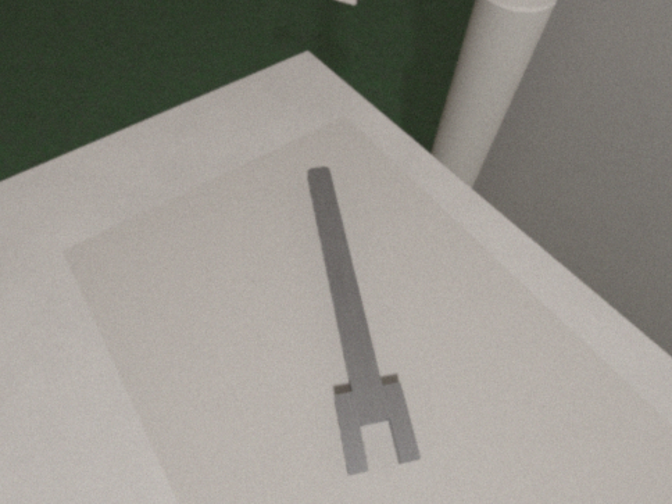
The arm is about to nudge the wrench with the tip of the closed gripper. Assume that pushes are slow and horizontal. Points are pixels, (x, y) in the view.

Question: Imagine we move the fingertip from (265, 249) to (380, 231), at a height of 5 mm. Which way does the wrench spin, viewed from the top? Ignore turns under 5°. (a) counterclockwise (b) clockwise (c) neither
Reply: b
